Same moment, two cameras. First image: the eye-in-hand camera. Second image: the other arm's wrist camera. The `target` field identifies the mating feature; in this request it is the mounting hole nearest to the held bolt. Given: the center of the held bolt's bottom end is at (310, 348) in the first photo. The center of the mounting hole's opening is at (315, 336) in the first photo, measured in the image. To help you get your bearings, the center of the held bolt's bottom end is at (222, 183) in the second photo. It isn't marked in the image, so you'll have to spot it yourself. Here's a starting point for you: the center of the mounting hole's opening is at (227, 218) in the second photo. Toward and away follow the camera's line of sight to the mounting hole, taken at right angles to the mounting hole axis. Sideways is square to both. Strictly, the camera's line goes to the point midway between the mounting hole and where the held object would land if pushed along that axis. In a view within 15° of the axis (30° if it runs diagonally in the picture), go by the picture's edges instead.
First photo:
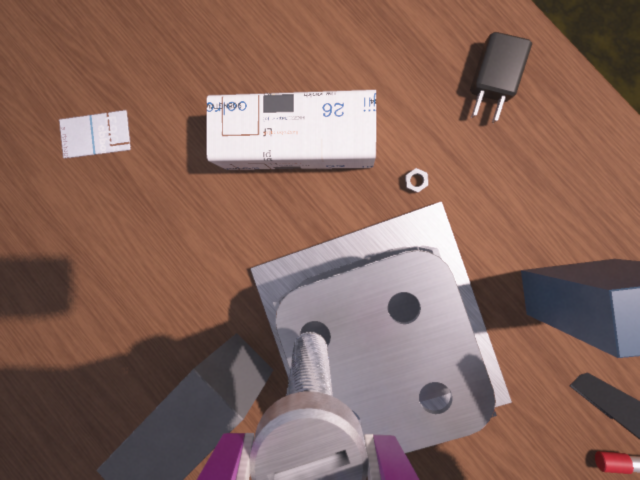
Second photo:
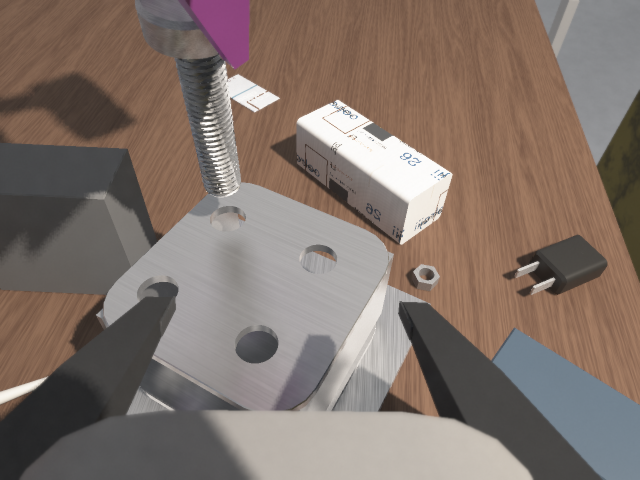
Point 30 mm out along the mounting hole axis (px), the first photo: (307, 354)
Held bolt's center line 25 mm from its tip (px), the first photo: (309, 371)
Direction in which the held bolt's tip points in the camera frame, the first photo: [0.00, -0.11, 0.99]
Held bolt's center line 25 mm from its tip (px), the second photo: (214, 141)
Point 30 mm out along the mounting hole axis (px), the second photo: (219, 167)
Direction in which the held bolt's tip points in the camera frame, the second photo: [-0.04, 0.56, 0.83]
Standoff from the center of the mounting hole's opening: 2.1 cm
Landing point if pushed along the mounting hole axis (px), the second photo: (228, 218)
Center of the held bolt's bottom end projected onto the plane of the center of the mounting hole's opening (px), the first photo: (314, 336)
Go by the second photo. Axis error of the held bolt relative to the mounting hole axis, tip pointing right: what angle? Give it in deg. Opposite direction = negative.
+0.9
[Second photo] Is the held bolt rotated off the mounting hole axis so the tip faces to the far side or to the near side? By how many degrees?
Far side, 7.8°
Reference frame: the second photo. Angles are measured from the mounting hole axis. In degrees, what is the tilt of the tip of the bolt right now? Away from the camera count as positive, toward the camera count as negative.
+7.8°
